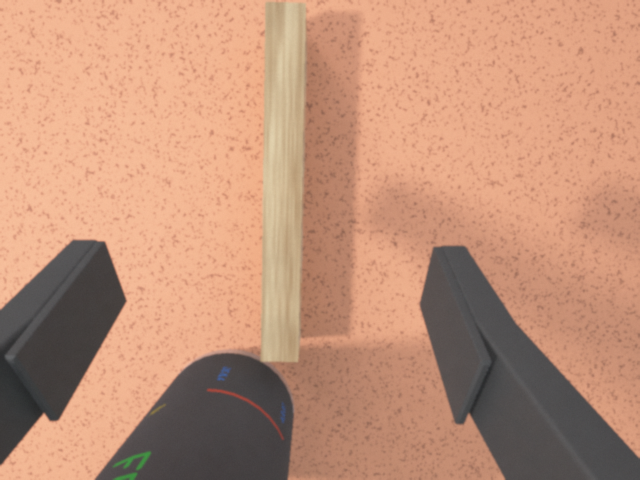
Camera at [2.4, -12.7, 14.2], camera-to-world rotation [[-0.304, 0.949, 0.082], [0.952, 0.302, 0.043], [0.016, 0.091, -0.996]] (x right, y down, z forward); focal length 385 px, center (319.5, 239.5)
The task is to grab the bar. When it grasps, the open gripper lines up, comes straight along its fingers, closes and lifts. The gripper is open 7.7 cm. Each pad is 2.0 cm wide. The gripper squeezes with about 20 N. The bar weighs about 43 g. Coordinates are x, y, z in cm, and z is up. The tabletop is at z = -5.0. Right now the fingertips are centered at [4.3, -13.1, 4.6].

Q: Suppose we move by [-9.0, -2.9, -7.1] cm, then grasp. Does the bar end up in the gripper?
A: Yes

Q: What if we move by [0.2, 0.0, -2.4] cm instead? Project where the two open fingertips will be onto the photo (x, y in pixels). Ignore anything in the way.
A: [153, 265] and [399, 269]

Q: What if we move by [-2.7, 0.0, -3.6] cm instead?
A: [192, 178] and [420, 182]

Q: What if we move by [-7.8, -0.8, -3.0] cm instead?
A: [209, 9] and [456, 16]

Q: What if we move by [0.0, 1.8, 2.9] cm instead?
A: [137, 330] and [566, 336]
